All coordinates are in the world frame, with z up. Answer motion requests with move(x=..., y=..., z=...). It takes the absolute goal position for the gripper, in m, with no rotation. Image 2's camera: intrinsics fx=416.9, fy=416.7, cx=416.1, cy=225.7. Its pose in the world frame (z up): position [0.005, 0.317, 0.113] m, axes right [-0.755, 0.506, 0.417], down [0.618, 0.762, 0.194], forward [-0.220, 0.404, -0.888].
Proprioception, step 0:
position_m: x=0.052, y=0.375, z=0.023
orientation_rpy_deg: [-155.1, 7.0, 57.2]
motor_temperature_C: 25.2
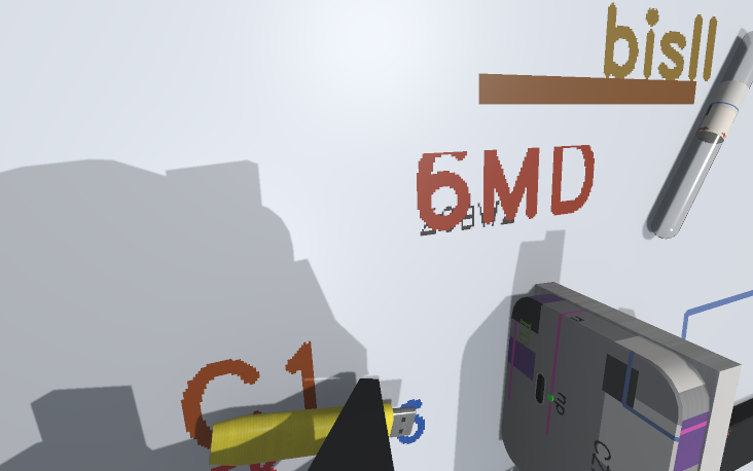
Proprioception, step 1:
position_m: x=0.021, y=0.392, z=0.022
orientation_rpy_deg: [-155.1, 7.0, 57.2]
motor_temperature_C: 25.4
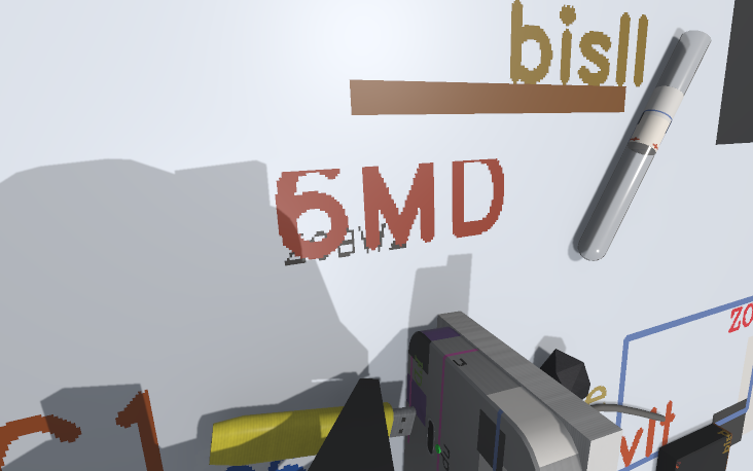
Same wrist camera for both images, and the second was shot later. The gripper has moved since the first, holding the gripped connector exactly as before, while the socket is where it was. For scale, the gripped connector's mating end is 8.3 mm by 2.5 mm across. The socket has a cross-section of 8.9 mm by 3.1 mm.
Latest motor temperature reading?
25.4 C
